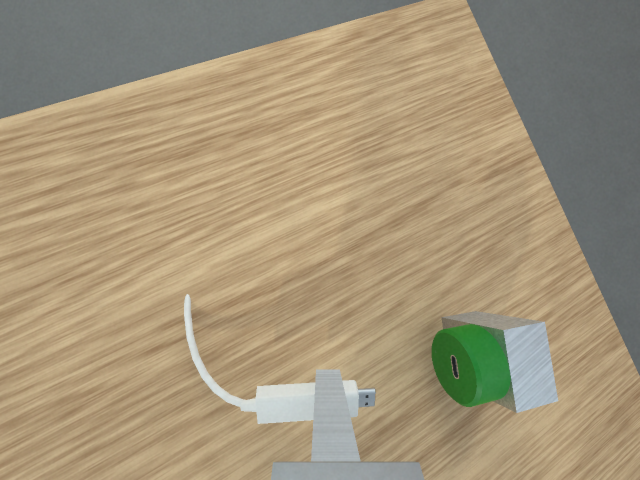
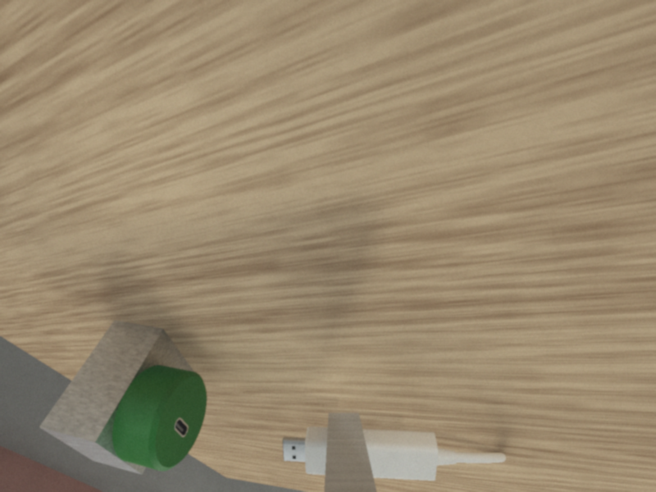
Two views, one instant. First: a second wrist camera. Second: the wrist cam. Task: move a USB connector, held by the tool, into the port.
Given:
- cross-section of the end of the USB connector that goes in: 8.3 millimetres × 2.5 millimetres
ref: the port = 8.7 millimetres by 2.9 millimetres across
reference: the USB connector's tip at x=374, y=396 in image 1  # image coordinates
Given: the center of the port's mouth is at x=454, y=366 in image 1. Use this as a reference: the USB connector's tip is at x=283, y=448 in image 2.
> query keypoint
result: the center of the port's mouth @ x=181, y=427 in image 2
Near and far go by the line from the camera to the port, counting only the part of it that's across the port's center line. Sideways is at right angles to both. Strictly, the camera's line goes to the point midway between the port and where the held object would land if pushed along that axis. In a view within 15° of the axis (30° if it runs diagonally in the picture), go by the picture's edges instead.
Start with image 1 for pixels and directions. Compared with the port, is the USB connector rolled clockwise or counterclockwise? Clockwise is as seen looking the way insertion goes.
clockwise
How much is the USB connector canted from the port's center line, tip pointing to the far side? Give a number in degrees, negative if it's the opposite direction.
-8
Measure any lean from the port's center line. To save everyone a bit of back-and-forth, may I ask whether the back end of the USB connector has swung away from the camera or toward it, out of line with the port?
Away
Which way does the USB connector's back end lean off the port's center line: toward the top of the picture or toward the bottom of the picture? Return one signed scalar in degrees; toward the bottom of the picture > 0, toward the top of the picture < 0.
-8
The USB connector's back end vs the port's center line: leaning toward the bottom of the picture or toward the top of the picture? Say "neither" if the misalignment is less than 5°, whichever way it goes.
up
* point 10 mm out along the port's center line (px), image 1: x=433, y=371
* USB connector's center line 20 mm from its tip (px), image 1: x=322, y=400
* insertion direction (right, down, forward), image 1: [0.96, -0.09, 0.26]
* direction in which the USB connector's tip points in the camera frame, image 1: [1.00, -0.04, 0.06]
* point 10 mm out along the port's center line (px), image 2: x=208, y=434
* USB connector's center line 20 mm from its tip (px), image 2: x=350, y=452
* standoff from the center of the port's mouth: 36.9 mm
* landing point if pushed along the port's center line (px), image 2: x=176, y=422
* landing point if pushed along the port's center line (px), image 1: x=456, y=377
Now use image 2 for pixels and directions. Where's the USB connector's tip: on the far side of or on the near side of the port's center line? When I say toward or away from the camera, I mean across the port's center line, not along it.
near side
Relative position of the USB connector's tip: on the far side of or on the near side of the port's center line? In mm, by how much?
4.1 mm to the near side
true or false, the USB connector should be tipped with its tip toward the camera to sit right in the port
false
